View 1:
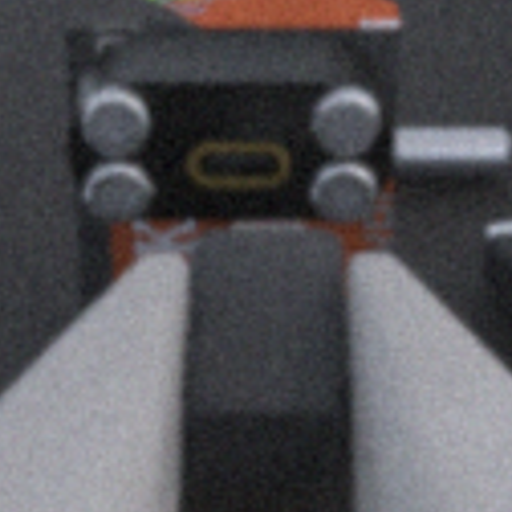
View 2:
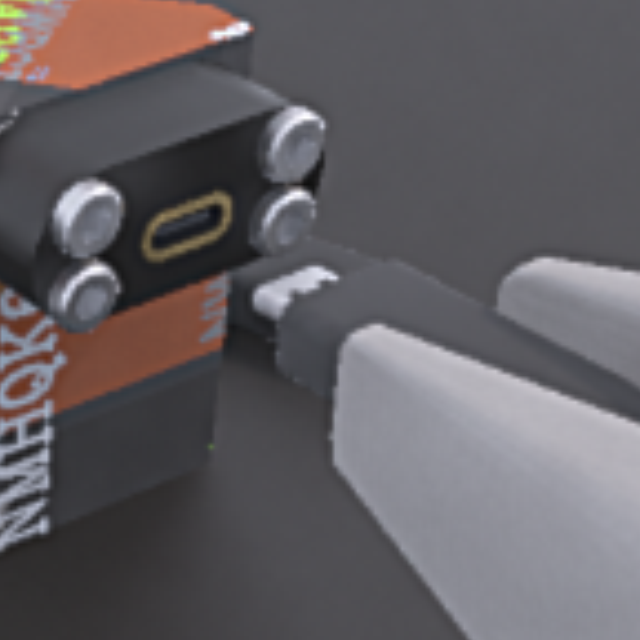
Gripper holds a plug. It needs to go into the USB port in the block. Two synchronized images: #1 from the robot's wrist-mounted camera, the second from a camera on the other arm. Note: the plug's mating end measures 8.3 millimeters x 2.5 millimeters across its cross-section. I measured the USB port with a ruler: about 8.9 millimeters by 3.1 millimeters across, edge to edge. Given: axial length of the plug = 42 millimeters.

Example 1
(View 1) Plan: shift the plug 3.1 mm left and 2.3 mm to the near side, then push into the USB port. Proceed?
No. Tilt the plug's back end 3 deg to the far side, pivoting on its leading end. Then make that move, and slide it straight in.
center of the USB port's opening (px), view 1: (239, 164)
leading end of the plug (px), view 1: (267, 233)
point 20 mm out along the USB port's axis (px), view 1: (236, 254)
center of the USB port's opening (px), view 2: (187, 226)
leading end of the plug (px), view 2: (285, 287)
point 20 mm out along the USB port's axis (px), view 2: (326, 314)
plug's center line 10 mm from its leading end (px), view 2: (357, 326)
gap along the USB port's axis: 11.2 mm
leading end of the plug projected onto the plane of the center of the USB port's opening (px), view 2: (210, 240)
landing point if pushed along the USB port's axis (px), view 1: (267, 184)
